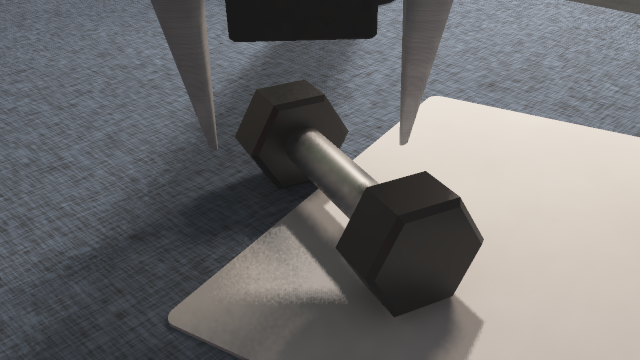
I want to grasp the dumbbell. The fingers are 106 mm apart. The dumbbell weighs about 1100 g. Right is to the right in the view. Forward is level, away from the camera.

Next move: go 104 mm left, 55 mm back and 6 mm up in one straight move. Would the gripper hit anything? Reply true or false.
true
